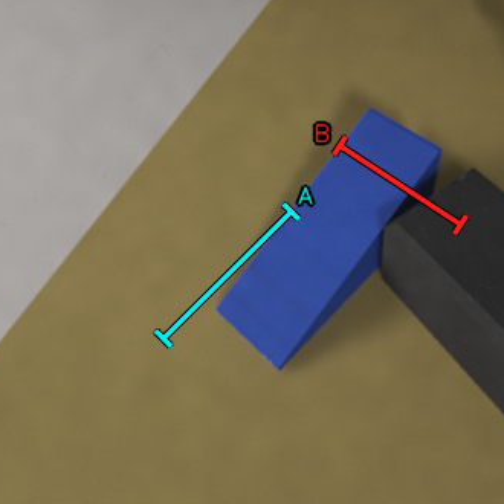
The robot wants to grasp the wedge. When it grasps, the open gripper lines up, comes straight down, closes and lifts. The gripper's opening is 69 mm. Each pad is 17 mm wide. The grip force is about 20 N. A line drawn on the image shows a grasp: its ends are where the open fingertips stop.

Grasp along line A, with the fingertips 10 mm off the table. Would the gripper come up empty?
Yes.
